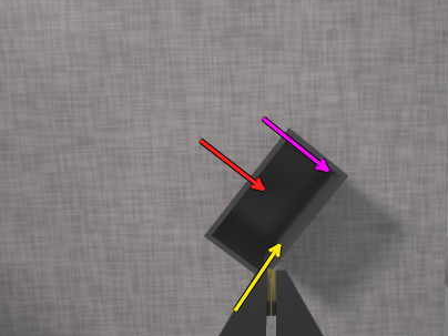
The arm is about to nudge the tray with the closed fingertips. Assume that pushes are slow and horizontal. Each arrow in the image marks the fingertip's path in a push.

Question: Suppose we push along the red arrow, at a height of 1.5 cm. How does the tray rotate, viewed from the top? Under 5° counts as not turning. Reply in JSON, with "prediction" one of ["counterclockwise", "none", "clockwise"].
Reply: {"prediction": "none"}
